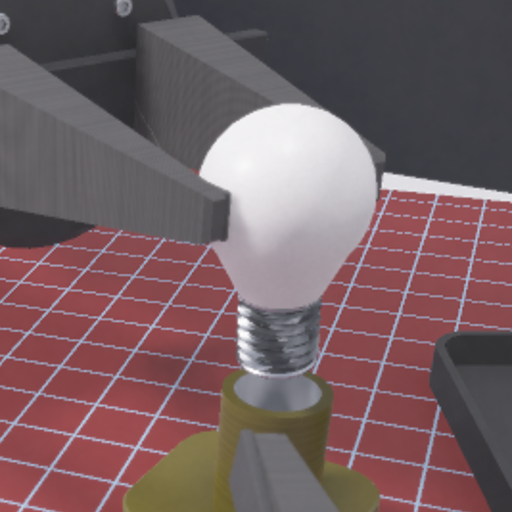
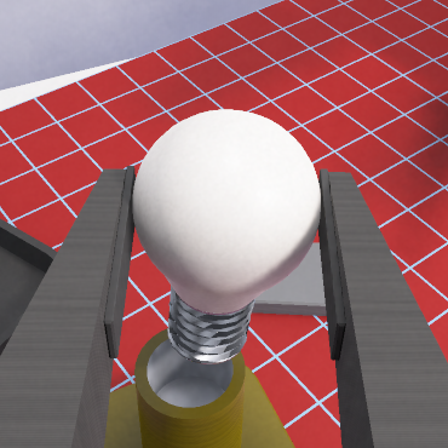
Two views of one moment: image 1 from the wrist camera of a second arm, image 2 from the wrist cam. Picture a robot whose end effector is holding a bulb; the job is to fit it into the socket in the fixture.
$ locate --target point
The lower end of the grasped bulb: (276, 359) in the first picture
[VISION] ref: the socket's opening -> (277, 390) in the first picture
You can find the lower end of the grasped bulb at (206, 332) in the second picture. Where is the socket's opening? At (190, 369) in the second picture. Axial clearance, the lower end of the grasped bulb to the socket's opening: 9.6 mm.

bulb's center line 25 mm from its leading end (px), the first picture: (281, 252)
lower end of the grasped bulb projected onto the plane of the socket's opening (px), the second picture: (206, 359)
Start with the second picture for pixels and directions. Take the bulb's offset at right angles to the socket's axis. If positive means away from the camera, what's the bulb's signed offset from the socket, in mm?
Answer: +2.3 mm
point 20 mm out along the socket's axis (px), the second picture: (188, 311)
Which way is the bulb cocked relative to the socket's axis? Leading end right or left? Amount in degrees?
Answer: 5.5° left
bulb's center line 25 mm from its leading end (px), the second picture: (219, 250)
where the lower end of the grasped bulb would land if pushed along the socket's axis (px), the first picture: (272, 399)
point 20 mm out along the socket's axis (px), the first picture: (286, 306)
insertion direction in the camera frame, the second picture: [-0.03, 0.73, 0.68]
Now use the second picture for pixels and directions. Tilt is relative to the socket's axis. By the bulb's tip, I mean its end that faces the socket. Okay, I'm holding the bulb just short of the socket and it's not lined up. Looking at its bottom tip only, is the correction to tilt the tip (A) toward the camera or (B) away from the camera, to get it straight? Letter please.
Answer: B
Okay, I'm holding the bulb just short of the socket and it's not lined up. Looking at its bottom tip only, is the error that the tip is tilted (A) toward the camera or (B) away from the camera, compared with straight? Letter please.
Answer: A
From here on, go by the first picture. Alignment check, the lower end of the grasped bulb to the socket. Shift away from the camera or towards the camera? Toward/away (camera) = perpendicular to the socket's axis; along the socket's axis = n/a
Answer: away
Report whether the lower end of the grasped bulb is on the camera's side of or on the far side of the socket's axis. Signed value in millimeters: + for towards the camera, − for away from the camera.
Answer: 4.2
